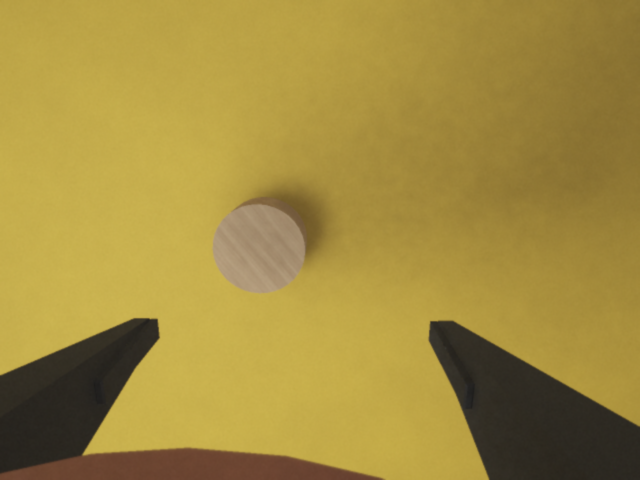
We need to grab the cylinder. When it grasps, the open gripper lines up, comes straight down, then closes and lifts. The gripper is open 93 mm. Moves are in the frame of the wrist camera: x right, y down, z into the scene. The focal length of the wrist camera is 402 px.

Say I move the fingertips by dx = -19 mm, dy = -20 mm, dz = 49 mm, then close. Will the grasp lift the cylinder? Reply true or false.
true

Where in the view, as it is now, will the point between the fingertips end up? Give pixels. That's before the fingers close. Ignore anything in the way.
(260, 263)

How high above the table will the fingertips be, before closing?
13 mm

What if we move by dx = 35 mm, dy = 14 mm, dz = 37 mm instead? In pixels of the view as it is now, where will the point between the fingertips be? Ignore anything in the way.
(379, 342)

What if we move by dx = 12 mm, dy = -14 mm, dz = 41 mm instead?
(326, 277)

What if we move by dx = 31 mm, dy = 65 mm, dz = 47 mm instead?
(367, 446)

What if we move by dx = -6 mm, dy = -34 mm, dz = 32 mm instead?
(285, 233)

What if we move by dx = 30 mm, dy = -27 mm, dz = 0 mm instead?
(379, 252)

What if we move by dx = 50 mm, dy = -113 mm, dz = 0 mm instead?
(437, 2)
